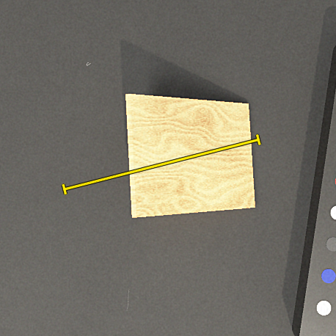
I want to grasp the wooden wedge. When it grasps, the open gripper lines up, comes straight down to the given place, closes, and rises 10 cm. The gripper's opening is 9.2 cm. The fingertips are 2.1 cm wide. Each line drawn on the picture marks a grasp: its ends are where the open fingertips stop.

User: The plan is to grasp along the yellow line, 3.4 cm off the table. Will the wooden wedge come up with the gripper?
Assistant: No
